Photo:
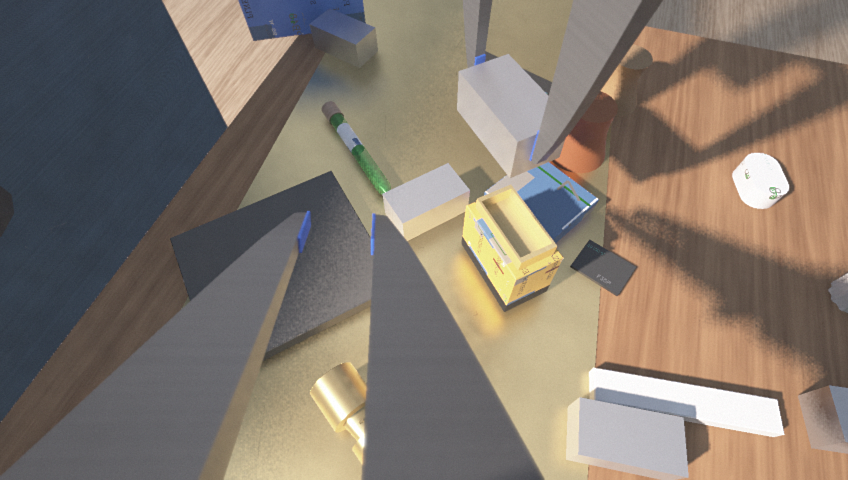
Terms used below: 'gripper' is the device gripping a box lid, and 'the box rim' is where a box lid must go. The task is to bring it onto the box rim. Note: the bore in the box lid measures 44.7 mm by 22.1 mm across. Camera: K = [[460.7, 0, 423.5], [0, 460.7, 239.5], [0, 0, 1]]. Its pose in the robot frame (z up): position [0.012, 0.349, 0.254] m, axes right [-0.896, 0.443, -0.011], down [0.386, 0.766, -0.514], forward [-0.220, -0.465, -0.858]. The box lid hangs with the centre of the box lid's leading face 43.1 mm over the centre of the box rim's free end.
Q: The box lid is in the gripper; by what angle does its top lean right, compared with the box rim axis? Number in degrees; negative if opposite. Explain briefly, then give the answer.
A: Bottom at (506, 133)
20 mm back along its center line: (511, 99)
If it were straight, that would be at (512, 99)
The difference has a component of 0.9 px left
At about 2.34 px/mm, that's 0.9 / 2.34 = 0.4 mm
Its top leans asin(0.4 / 20) = 1° that way, so its bottom points right
So: -1

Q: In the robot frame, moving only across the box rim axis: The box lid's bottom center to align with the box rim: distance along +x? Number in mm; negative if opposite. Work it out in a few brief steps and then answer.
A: Move right ≈ 14.8 mm, along [-0.74, 0.67, 0.00]
Move to the far side ≈ -17.8 mm, along [-0.67, -0.74, 0.00]
x: 14.8 × -0.74 + -17.8 × -0.67 = 1.0 mm
So: 1.0

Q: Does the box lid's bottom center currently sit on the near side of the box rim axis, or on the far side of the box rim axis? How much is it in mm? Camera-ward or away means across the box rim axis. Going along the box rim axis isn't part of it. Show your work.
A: Bottom at (506, 133), box rim at (515, 221)
Gap along the axis ≈ 43.1 mm
Pushed straight on, it lands at (494, 189)
Its miss has a component of 27.0 px to the far side
Scale that way ≈ 1.52 px/mm
Offset = 27.0 / 1.52 = 17.8 mm
So: 17.8 mm to the far side

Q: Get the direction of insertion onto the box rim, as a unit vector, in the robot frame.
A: [0.00, 0.00, -1.00]

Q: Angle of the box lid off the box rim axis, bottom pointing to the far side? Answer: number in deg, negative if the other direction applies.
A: -1

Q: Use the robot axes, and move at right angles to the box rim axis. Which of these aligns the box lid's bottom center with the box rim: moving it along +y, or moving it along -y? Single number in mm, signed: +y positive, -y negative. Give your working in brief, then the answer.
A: Move right ≈ 14.8 mm, along [-0.74, 0.67, 0.00]
Move to the far side ≈ -17.8 mm, along [-0.67, -0.74, 0.00]
y: 14.8 × 0.67 + -17.8 × -0.74 = 23.1 mm
So: 23.1

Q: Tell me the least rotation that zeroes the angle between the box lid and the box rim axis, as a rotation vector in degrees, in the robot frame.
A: [-1, 0, 0]

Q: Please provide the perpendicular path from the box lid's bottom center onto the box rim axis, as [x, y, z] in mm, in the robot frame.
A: [1.1, 23.1, 0.0]

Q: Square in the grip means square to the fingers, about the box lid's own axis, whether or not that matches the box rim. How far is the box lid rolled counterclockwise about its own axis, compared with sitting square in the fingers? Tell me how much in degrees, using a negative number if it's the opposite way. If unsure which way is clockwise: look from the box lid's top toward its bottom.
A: 0
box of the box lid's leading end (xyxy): [456, 93, 559, 178]
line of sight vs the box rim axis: 35°
